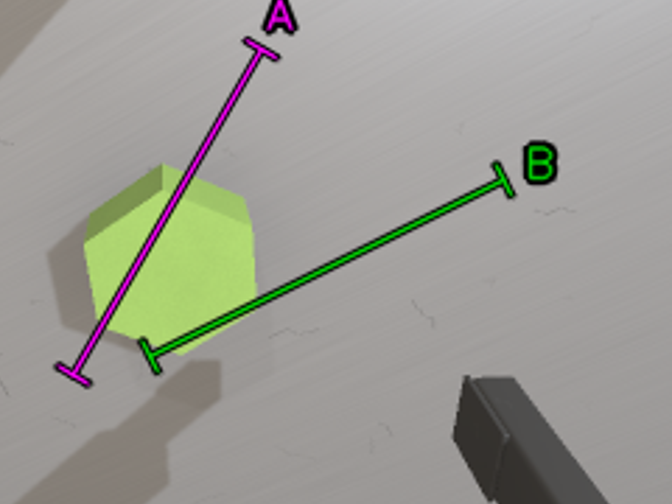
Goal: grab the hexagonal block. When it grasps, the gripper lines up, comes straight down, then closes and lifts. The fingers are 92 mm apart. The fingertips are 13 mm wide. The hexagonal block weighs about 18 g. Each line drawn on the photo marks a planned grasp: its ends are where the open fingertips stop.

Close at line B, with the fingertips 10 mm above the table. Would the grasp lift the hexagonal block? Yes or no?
No
